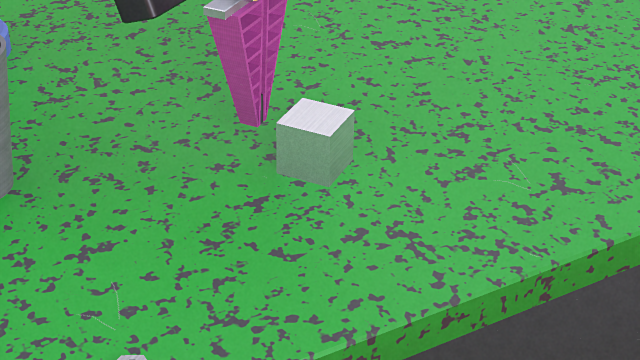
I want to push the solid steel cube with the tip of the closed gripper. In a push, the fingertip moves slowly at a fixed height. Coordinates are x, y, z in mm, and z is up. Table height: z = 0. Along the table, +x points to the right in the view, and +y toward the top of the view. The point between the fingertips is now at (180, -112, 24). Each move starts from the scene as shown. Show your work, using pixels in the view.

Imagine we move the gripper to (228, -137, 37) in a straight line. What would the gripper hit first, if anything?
Path of the gripper's tip: (253, 121) to (323, 123)
Height above the table: 24 mm to 37 mm
After 22 mm, a finger hits the solid steel cube at (286, 114).
Answer: The solid steel cube

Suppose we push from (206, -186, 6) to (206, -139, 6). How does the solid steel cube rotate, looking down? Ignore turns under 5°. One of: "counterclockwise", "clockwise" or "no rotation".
Center of mass: (315, 141)
Path: (288, 202) to (290, 163)
Looking along the push, its line passes 17 mm left of the center of mass.
Pushing on the left turns it clockwise.
Answer: clockwise
